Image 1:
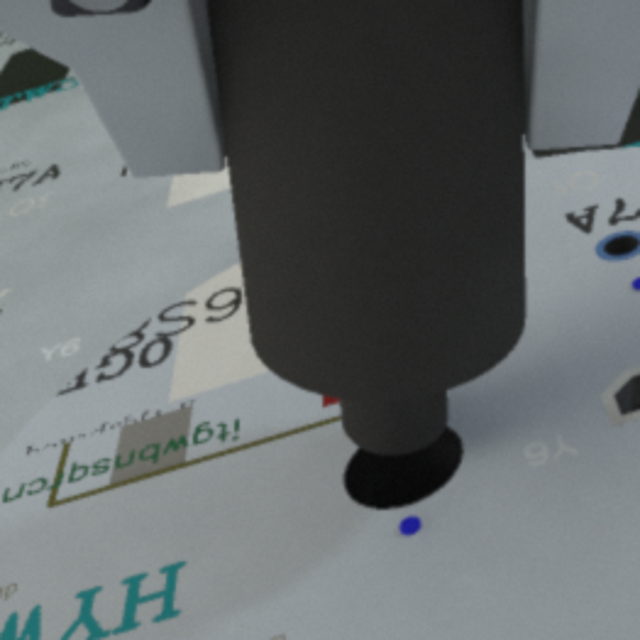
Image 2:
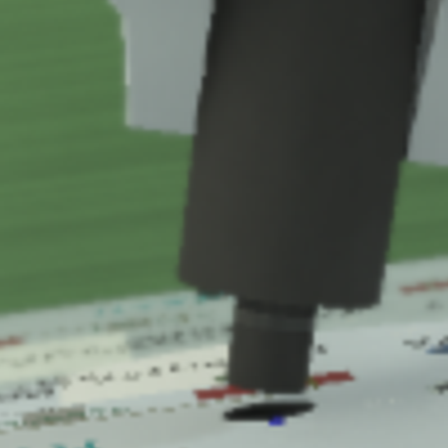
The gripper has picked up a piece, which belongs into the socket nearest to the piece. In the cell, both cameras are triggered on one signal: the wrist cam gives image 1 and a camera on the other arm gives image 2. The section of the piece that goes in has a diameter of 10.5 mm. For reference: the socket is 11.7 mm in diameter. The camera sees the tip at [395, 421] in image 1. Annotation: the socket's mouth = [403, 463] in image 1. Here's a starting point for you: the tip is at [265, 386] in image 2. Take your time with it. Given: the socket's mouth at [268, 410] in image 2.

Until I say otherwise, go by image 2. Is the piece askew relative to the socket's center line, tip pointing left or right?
left

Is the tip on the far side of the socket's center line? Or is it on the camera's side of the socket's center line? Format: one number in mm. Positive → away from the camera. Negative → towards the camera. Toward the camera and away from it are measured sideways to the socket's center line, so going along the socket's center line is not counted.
3.4

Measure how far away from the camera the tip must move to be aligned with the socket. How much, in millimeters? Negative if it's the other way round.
-3.4

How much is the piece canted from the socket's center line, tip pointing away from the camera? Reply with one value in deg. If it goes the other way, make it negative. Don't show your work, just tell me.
-1

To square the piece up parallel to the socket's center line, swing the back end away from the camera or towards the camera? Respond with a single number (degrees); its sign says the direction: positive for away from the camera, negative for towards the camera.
-1
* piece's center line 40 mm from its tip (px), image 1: [368, 33]
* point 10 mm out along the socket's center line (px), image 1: [372, 381]
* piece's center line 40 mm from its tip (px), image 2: [309, 57]
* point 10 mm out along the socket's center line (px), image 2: [260, 331]
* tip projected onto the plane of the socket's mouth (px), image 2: [267, 405]
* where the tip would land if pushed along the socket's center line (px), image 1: [402, 440]

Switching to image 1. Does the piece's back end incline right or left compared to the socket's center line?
right

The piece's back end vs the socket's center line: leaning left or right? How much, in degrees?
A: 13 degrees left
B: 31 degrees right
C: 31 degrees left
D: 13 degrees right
D
